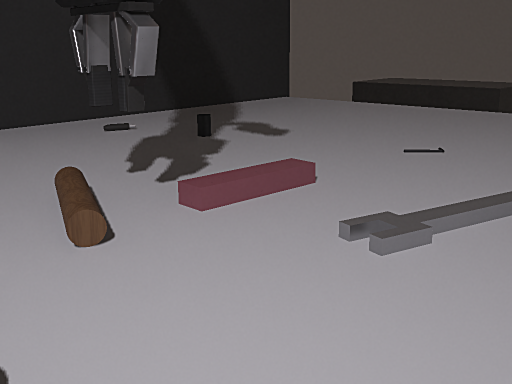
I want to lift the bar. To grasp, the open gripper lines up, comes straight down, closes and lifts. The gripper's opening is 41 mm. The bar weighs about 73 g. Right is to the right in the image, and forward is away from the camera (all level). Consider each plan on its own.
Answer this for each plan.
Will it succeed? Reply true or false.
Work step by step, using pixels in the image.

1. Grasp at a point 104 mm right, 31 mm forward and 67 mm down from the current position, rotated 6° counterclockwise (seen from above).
Open fingertips: (232, 175) and (266, 182)
Their height above the table: 12 mm
Way in: clear.
The fingers overlap it by 7 mm from their tips.
Width at the pads: 31 mm
Once gripped, the pads press on it about 5° from head-on.
Weight: about 73 g
Center of mass: (251, 182), 2 mm horizontally from the middle of where it's gripped
The pads can hold that.
Answer: true

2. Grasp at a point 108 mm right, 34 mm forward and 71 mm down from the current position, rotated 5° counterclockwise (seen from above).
Open fingertips: (237, 178) and (270, 186)
Their height above the table: 9 mm
Way in: clear.
The fingers overlap it by 11 mm from their tips.
Width at the pads: 31 mm
Once gripped, the pads press on it head-on.
Weight: about 73 g
Center of mass: (251, 182), 3 mm horizontally from the middle of where it's gripped
The pads can hold that.
Answer: true

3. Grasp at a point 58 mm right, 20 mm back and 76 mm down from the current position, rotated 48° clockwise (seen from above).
Open fingertips: (184, 213) and (196, 199)
Their height above the table: 3 mm
Way in: a finger hits the bar at (194, 178).
Answer: false

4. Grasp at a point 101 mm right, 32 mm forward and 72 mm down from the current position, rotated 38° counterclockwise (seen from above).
Open fingertips: (223, 183) and (268, 185)
Their height above the table: 8 mm
Way in: a finger hits the bar at (271, 171).
Answer: false

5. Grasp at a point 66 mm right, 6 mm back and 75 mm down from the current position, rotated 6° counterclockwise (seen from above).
Open fingertips: (185, 195) and (218, 204)
Their height above the table: 5 mm
Way in: clear.
The fingers overlap it by 15 mm from their tips.
Width at the pads: 31 mm
Once gripped, the pads press on it head-on.
Weight: about 73 g
Center of mass: (251, 182), 56 mm horizontally from the middle of where it's gripped
The pads can hold that.
Answer: true
